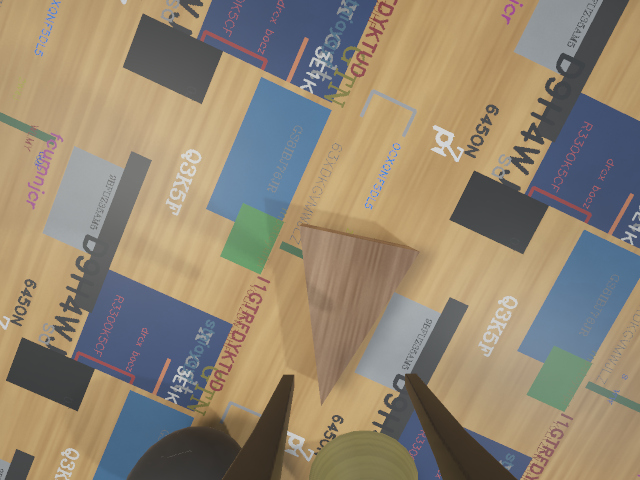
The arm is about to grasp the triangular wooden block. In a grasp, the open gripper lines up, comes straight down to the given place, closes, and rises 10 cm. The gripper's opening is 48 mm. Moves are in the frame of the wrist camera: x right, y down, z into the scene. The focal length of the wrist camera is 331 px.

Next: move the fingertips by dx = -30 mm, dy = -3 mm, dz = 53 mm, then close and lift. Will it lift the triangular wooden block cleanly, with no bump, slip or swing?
No

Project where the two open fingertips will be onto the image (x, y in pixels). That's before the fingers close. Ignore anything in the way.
(251, 337) and (331, 336)

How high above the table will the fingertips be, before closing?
9 mm

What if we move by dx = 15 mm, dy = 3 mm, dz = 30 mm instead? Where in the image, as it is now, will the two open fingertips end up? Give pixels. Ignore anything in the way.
(327, 362) and (418, 361)

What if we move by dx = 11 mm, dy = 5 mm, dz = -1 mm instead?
(320, 392) and (431, 392)
